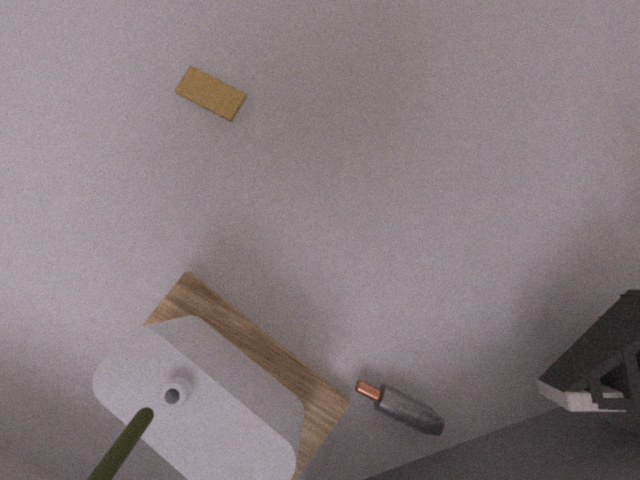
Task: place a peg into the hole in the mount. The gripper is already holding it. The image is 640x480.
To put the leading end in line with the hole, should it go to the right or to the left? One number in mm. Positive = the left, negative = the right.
1.2
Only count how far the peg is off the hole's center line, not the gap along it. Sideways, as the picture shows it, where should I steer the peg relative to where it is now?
Further left
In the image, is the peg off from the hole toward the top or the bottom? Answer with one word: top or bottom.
top
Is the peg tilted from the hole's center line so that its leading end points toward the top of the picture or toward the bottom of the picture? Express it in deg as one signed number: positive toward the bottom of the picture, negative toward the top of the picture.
-22
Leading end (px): [149, 410]
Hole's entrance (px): [172, 396]
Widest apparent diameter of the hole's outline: 16 px
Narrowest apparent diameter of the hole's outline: 15 px
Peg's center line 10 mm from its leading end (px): [125, 443]
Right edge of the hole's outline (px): [179, 396]
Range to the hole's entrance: 11.9 cm
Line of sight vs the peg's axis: 49°
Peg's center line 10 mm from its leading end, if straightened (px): [125, 427]
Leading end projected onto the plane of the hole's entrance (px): [176, 390]
